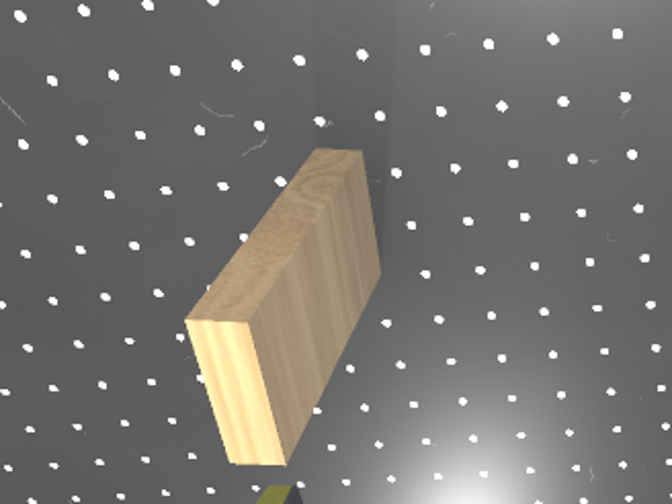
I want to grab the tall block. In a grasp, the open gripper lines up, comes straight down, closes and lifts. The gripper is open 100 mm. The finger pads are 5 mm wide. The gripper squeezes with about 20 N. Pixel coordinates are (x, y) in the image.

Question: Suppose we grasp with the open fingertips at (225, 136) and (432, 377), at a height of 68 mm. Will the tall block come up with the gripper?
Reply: No.
